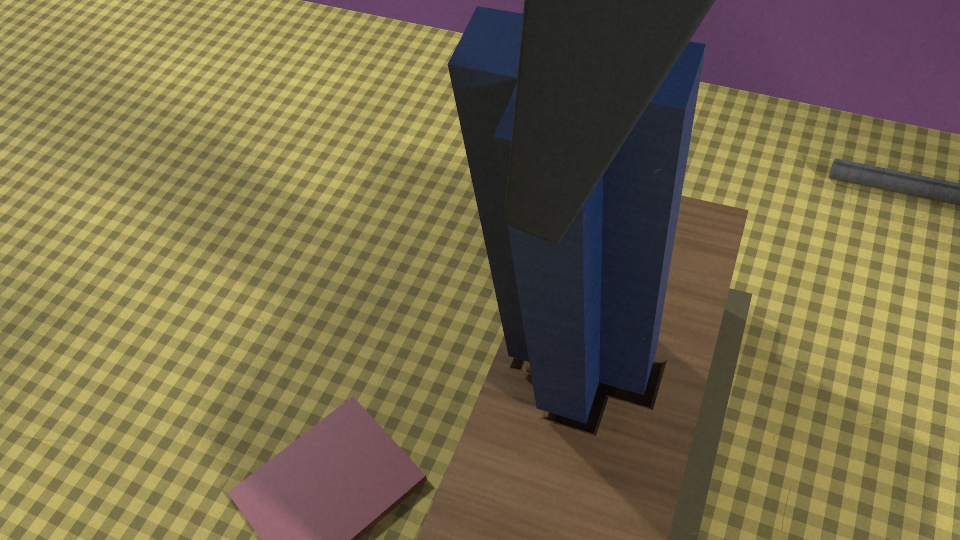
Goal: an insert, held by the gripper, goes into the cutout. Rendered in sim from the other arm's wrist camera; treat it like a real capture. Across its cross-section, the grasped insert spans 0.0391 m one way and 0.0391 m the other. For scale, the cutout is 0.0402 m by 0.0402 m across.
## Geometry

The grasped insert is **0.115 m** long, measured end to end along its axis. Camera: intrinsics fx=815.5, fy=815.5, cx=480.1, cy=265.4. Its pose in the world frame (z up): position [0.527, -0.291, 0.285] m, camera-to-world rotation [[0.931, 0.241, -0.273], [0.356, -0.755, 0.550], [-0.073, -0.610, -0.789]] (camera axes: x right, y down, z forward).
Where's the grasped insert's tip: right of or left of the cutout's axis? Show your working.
Lower end at (581, 353), cutout at (587, 364)
Gap along the axis ≈ 6.1 mm
Pushed straight in, it lands at (581, 364)
Its miss has a component of 6.5 px left
Scale that way ≈ 3.5 px/mm
Offset = 6.5 / 3.5 = 1.9 mm
Answer: left
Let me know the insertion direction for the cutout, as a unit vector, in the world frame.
[0.00, 0.00, -1.00]
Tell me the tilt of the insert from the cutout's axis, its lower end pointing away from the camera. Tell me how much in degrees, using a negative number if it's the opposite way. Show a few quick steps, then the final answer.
Lower end at (581, 353)
50 mm back along its center line: (579, 262)
If it were straight, that would be at (587, 240)
The difference has a component of 20.5 px towards the camera
At about 3.37 px/mm, that's 20.5 / 3.37 = 6.1 mm
Its tail end leans asin(6.1 / 50) = 7° that way, so its lower end points away from the camera
Answer: 7
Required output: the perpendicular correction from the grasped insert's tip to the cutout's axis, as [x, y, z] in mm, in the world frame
[1.8, 0.6, 0.0]
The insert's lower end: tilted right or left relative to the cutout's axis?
right
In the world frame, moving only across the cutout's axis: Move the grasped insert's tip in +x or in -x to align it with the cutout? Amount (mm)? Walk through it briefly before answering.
Move right ≈ 1.9 mm, along [0.97, 0.24, 0.00]
Move away from the camera ≈ 0.1 mm, along [-0.24, 0.97, 0.00]
x: 1.9 × 0.97 + 0.1 × -0.24 = 1.8 mm
Answer: +x, 1.8 mm
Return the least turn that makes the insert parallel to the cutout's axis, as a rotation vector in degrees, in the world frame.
[-7, 0, 0]
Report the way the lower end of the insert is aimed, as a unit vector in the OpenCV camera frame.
[0.12, 0.51, 0.85]
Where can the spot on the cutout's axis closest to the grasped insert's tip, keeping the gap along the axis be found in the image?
(588, 353)
